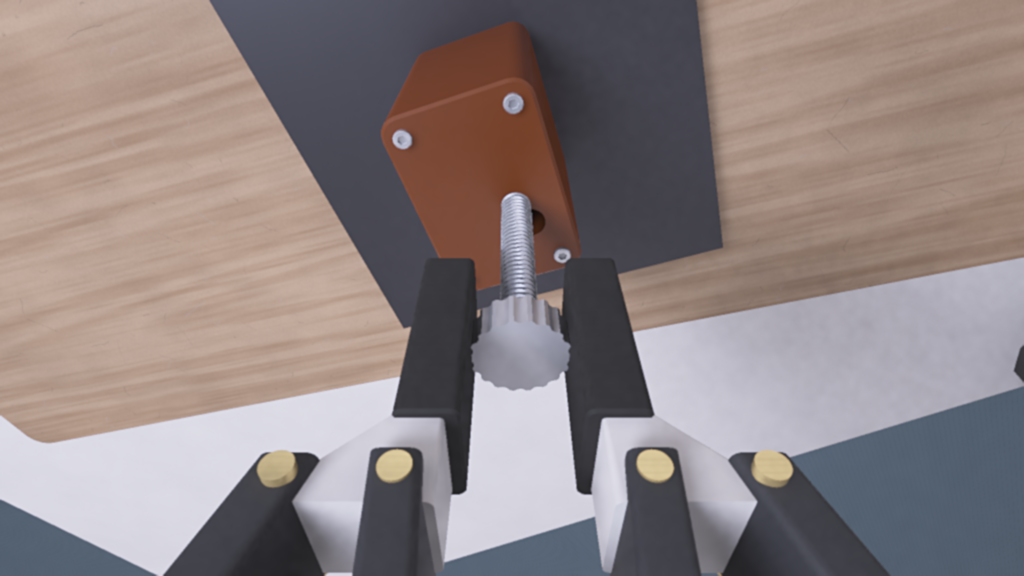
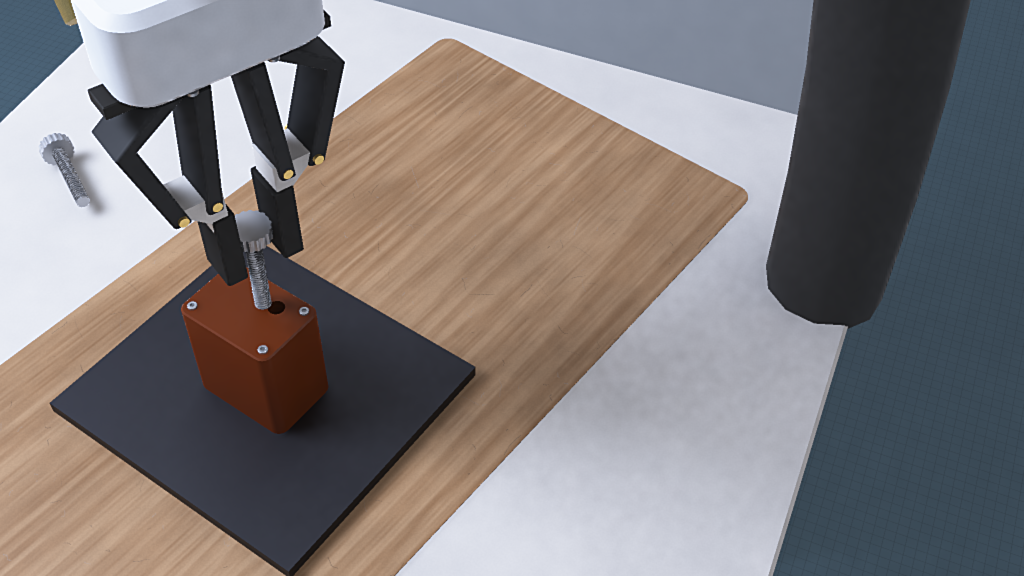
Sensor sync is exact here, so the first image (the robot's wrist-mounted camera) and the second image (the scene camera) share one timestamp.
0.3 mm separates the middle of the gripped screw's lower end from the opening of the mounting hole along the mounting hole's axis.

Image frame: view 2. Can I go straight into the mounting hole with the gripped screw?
No. Tilt the gripped screw's tail end 2° to the far side, pivoting on its tip. Shift the gripped screw 5.6 mm right and 3.8 mm to the near side. Then guide it straight in.
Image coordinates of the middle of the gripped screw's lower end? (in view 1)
[516, 204]
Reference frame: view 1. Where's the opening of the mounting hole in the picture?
[530, 222]
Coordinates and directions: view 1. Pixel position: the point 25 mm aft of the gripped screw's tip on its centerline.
[517, 261]
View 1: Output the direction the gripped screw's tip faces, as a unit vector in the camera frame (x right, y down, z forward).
[-0.01, -0.64, 0.77]
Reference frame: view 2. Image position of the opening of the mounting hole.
[276, 307]
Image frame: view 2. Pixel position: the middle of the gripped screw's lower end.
[263, 303]
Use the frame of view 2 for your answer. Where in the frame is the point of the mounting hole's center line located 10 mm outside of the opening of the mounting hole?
[273, 293]
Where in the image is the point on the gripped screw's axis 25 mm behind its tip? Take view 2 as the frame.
[257, 269]
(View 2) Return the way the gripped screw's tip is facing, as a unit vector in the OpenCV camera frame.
[-0.05, 0.63, 0.77]
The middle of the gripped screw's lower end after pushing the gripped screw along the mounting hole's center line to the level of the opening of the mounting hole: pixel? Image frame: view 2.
[263, 304]
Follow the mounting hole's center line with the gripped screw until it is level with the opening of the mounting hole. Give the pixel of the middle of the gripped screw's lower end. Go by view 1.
[516, 204]
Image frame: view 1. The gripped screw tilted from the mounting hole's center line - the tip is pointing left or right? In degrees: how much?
0°
